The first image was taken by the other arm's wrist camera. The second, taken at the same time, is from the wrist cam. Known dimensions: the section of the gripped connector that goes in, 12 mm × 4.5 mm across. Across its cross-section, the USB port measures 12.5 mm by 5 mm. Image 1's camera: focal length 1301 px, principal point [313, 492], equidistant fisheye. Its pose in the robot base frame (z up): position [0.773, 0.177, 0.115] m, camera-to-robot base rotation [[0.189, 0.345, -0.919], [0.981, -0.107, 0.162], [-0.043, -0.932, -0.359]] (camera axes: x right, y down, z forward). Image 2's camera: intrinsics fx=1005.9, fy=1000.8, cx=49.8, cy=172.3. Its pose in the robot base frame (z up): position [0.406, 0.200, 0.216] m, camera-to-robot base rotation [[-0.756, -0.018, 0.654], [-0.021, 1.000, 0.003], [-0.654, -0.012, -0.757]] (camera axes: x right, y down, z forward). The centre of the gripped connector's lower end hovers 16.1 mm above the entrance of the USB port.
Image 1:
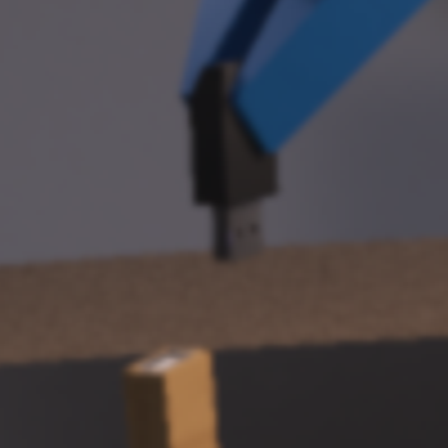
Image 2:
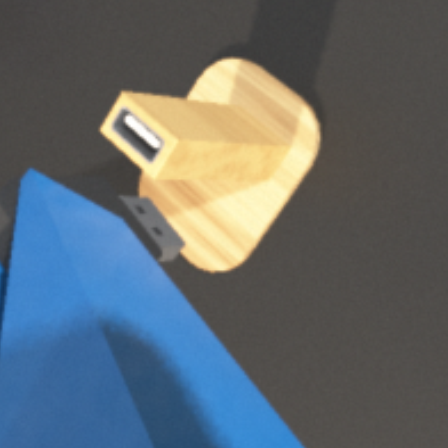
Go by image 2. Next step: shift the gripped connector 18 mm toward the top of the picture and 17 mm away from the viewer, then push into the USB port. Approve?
Not yet. Roll the gripped connector 8° anticlockwise, as seen from its back end. Then make that move, and slide it straight in.
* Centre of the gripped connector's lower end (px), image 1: [239, 256]
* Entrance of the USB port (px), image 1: [166, 360]
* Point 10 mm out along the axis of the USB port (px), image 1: [162, 310]
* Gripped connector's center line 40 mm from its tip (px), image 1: [231, 63]
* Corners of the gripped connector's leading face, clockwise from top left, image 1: [212, 261], [246, 250], [264, 252], [230, 263]
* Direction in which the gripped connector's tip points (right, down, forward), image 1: [0.02, 0.93, 0.38]
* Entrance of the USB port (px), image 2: [137, 134]
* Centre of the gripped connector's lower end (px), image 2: [160, 227]
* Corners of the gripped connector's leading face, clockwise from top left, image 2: [148, 195], [187, 243], [172, 260], [134, 212]
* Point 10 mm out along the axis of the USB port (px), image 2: [107, 132]
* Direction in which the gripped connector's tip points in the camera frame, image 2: [0.67, 0.00, 0.74]
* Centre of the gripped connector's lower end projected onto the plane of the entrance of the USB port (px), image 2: [208, 225]
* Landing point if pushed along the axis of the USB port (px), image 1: [243, 331]
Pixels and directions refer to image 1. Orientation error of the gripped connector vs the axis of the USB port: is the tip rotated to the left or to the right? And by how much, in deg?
Left, 1°
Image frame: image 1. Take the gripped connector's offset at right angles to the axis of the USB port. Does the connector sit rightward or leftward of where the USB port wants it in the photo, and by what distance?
Rightward, 16 mm
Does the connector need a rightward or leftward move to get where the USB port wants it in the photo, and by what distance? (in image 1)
Leftward, 16 mm
